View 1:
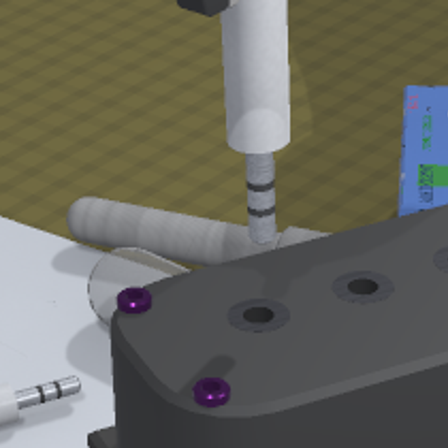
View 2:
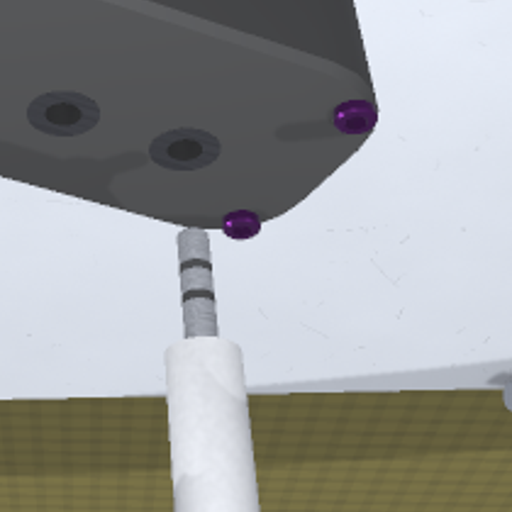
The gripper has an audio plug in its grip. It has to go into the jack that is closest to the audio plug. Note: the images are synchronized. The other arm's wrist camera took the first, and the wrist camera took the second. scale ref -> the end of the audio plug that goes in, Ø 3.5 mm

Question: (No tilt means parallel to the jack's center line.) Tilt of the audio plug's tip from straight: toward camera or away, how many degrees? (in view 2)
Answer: Toward, 2°
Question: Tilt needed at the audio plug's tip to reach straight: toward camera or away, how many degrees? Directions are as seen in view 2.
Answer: Away, 2°
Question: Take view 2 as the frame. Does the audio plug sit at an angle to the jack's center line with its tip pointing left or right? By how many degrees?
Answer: 0°
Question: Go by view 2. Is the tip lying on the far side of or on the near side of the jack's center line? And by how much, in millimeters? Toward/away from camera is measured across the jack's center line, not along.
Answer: near side, 0.7 mm
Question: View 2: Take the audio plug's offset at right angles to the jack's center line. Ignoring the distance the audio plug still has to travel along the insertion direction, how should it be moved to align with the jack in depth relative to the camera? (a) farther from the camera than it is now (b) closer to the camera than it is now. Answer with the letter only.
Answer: a
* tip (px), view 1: (262, 239)
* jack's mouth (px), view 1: (258, 315)
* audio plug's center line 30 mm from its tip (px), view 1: (254, 14)
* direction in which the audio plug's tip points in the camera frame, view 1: [0.08, 0.76, 0.64]
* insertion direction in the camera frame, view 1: [0.05, 0.75, 0.66]
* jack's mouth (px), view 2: (184, 149)
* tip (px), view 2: (192, 232)
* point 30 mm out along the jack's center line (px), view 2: (204, 395)
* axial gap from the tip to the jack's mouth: 11.6 mm
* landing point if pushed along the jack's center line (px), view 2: (185, 146)
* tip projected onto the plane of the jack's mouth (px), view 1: (262, 317)
